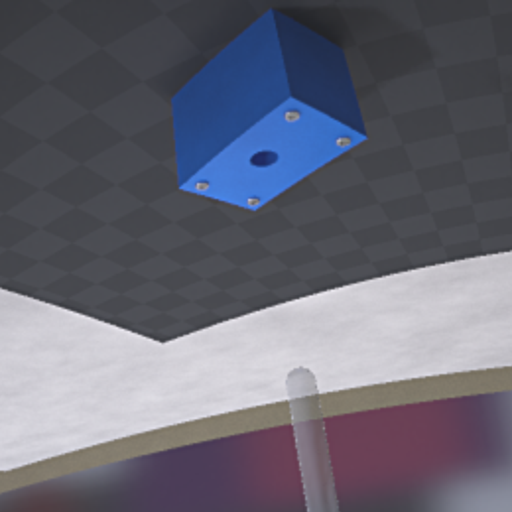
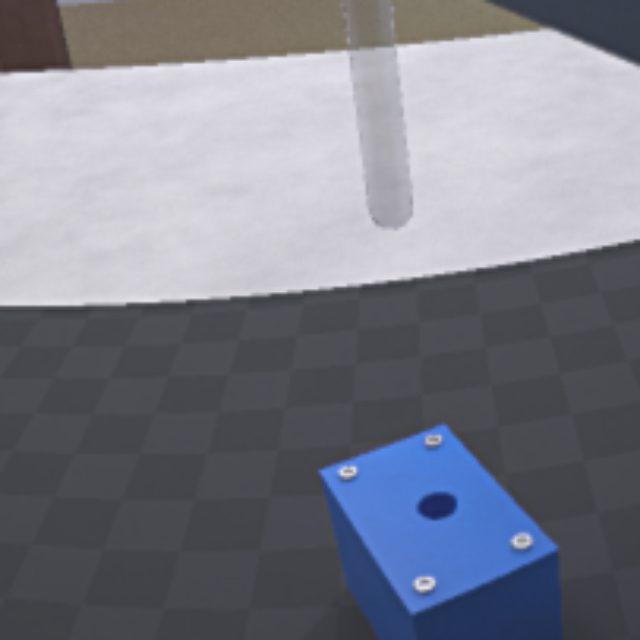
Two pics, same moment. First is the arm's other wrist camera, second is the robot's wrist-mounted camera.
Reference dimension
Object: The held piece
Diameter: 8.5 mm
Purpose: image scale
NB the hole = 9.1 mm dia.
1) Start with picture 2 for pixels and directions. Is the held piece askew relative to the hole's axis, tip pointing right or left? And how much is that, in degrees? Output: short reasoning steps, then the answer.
Tip at (392, 226)
30 mm back along its center line: (376, 80)
If it were straight, that would be at (369, 80)
The difference has a component of 6.7 px right
At about 5.57 px/mm, that's 6.7 / 5.57 = 1.2 mm
Its tail end leans asin(1.2 / 30) = 2° that way, so its tip points left
So: Left, 2°
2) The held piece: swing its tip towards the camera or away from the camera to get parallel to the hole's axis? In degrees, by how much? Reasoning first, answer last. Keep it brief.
Tip at (392, 226)
30 mm back along its center line: (376, 80)
If it were straight, that would be at (369, 80)
The difference has a component of 1.8 px towards the camera
At about 1.69 px/mm, that's 1.8 / 1.69 = 1.1 mm
Its tail end leans asin(1.1 / 30) = 2° that way, so its tip points away from the camera
So: Towards, 2°
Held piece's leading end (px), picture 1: (298, 368)
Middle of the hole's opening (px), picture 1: (264, 159)
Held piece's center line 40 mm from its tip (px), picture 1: (322, 505)
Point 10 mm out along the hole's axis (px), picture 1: (268, 182)
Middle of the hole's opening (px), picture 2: (437, 505)
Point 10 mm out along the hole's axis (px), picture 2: (432, 475)
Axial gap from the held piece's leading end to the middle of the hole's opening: 75.4 mm
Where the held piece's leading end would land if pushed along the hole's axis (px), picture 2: (437, 505)
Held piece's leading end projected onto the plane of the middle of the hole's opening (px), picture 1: (264, 159)
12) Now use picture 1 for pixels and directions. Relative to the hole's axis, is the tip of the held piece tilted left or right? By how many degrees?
Left, 1°
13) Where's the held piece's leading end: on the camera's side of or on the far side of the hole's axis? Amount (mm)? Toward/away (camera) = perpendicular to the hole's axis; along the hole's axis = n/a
Far side, 0.1 mm
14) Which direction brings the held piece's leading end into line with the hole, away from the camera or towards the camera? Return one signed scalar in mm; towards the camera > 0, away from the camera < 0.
0.1
